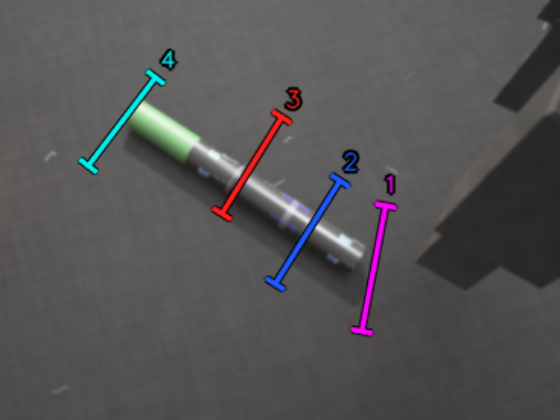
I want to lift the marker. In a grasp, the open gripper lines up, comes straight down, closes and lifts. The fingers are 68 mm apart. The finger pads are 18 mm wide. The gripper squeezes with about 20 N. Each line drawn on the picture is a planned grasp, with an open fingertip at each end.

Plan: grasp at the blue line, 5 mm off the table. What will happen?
It's held firmly, and lifts cleanly.
